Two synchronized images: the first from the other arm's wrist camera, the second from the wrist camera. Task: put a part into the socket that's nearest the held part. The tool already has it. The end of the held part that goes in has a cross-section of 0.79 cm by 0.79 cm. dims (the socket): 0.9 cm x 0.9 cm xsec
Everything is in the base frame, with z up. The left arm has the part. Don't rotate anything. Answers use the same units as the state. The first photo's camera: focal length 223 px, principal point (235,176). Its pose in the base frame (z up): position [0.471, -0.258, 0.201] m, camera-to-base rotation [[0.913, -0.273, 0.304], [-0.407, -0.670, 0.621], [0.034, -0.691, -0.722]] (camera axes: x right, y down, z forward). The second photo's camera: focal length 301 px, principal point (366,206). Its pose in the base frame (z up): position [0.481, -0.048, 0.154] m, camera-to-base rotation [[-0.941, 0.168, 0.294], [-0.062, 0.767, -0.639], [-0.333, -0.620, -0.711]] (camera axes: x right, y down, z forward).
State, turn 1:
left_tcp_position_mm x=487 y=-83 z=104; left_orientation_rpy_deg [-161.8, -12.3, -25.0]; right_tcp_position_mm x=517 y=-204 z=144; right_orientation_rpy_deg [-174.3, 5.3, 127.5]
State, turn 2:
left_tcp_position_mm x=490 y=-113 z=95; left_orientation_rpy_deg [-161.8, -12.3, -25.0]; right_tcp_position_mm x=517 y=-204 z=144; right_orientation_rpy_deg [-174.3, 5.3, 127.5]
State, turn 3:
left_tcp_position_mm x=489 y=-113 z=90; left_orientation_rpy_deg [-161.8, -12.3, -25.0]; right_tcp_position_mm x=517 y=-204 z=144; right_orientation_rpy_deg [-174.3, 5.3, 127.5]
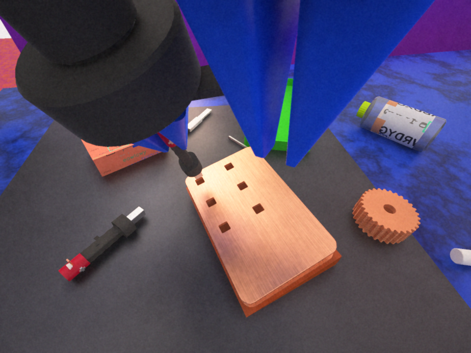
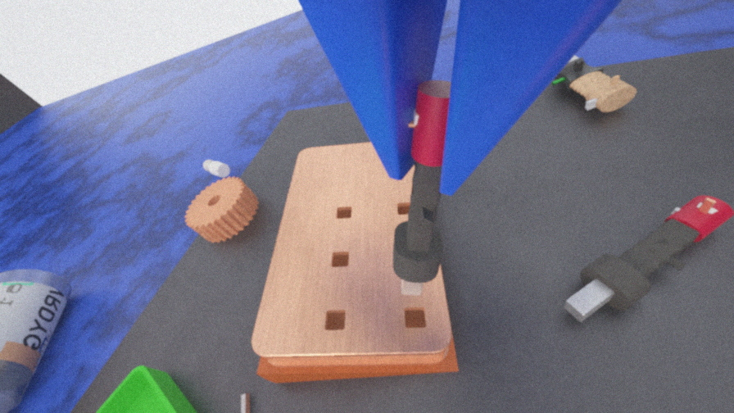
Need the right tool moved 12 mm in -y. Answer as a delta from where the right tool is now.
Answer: x=0 y=-12 z=0

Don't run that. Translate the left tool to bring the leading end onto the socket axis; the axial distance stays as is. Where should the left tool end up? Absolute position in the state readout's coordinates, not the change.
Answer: x=488 y=-107 z=90

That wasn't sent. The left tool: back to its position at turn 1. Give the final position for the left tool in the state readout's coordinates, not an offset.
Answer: x=487 y=-83 z=104
